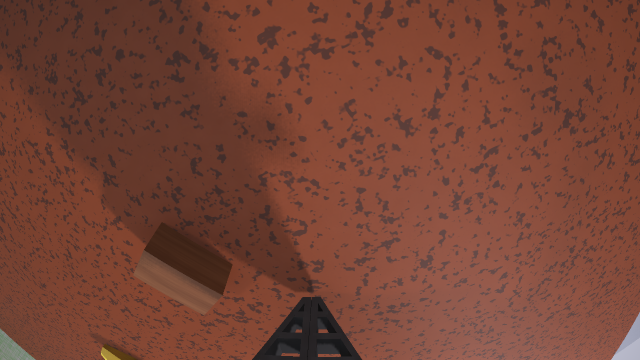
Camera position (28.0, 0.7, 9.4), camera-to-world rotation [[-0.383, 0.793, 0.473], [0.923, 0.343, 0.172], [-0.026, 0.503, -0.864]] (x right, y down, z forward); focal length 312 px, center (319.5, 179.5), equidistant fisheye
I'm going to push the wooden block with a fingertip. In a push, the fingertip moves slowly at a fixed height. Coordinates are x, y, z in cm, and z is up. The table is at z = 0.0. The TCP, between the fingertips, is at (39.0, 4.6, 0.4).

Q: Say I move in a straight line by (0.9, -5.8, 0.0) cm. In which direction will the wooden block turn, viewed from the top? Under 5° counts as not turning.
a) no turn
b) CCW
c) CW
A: c
